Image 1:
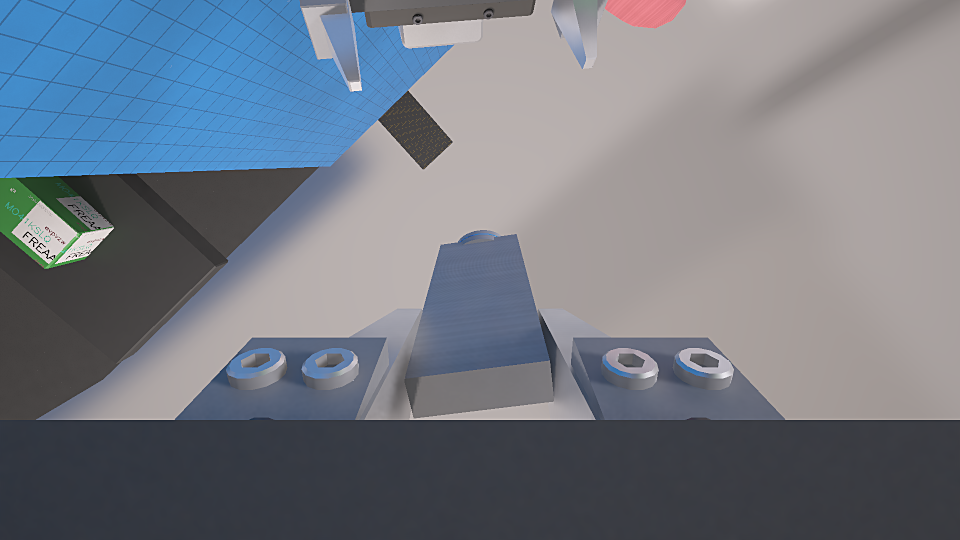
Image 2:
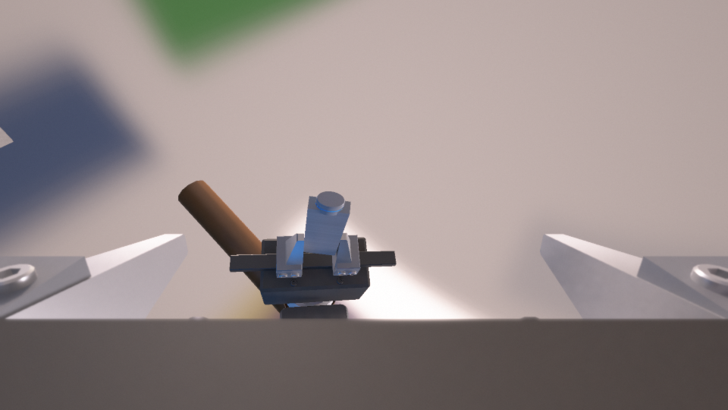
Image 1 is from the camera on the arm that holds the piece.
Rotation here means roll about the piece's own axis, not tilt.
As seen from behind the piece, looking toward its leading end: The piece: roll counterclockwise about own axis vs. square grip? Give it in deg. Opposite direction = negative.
8

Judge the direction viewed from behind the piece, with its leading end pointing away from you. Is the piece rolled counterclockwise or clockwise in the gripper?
counterclockwise

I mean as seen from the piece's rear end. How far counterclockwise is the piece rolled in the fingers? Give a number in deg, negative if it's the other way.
8
